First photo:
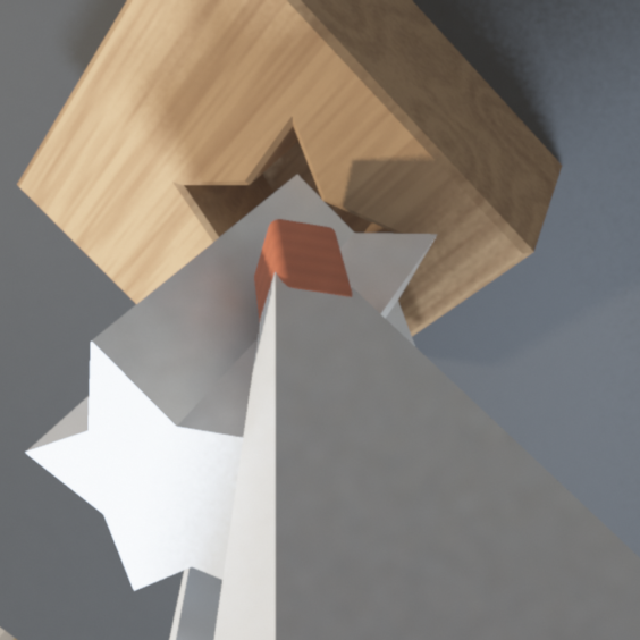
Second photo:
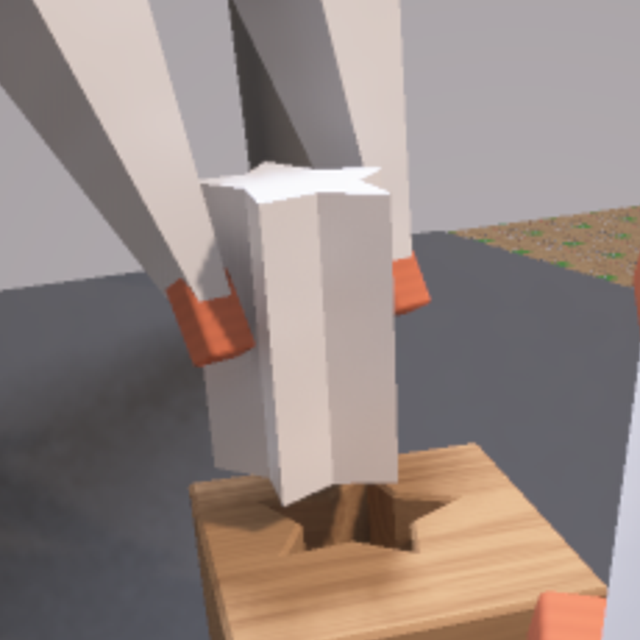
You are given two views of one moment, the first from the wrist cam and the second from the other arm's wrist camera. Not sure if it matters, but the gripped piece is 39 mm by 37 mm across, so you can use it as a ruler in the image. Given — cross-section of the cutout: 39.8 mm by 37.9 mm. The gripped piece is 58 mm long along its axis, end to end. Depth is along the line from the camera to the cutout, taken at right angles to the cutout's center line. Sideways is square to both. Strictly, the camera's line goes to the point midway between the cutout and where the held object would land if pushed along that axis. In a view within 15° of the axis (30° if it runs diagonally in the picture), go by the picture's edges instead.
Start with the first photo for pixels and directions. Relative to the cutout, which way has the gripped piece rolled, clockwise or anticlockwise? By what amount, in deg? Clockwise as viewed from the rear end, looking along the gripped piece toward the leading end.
anticlockwise, 26°
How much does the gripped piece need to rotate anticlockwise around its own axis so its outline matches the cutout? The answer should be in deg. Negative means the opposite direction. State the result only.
-26
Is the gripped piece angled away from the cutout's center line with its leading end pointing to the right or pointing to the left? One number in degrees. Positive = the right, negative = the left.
+3
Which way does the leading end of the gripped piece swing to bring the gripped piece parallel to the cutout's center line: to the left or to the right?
left
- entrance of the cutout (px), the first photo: (278, 243)
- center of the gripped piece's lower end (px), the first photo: (332, 290)
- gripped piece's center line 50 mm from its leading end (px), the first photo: (191, 455)
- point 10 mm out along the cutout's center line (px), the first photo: (257, 266)
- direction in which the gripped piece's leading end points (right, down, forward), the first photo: [0.49, -0.52, 0.70]
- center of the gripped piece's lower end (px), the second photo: (314, 462)
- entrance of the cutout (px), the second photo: (357, 513)
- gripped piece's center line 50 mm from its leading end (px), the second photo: (299, 223)
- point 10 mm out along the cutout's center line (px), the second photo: (354, 469)
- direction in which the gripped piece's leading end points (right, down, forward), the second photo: [-0.03, 0.89, 0.46]
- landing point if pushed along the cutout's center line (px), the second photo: (317, 495)
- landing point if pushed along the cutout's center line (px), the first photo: (346, 271)
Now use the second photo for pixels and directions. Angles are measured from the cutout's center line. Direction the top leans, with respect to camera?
Toward the camera.
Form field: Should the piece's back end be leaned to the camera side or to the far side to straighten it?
The back end should be leaned 2° to the far side.
